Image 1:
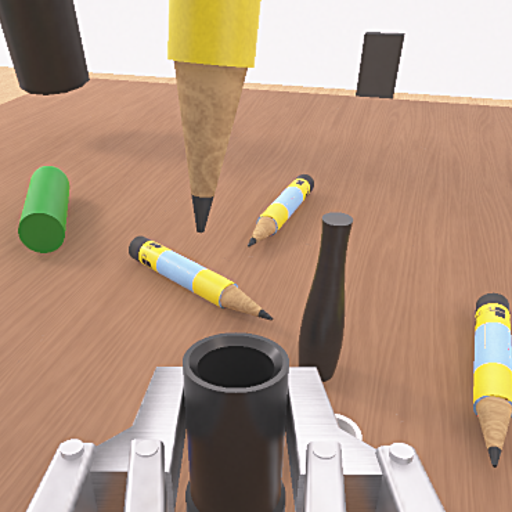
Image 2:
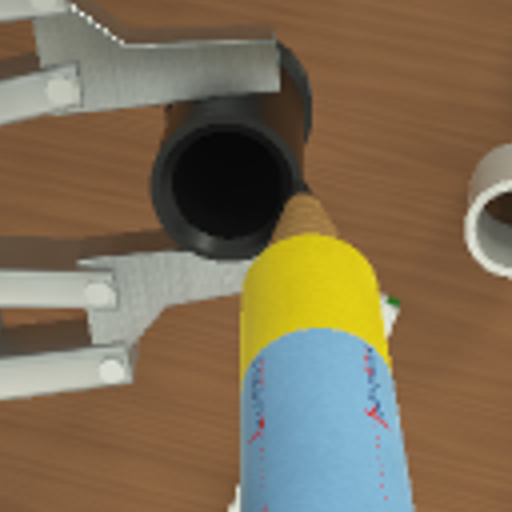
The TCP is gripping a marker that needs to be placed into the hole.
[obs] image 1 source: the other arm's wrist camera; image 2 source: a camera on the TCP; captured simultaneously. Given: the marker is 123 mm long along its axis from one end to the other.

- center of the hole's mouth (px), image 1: [235, 359]
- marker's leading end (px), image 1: [200, 231]
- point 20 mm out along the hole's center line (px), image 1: [235, 282]
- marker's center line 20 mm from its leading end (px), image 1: [206, 140]
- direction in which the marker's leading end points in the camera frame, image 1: [-0.08, 0.87, 0.49]
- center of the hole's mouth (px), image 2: [226, 189]
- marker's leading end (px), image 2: [300, 185]
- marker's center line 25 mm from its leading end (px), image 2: [307, 263]
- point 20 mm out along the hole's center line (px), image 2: [219, 232]
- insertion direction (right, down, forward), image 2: [0.01, -0.50, 0.87]
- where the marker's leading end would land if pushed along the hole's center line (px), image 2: [302, 132]
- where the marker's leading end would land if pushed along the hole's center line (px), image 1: [204, 330]

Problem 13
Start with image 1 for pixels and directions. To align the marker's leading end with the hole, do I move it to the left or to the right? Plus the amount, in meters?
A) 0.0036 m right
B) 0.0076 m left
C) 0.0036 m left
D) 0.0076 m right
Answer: D

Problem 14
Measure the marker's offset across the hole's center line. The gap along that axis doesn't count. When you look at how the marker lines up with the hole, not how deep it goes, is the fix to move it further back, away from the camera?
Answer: No

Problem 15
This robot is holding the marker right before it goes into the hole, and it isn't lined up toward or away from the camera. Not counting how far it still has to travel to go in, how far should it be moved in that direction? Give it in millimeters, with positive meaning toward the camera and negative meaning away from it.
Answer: +13.6 mm

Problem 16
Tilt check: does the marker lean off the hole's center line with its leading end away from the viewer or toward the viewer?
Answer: toward

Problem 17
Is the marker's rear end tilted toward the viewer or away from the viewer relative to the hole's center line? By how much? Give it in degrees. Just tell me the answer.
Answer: 2° away

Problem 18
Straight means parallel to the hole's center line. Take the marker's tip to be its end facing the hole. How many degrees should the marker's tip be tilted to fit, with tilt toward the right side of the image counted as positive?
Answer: 5°

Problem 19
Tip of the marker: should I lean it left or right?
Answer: Right.

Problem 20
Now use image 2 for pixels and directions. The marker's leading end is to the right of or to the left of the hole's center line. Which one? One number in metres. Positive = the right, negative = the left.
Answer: 0.0112

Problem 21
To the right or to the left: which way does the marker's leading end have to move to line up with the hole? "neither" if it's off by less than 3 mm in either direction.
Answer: left
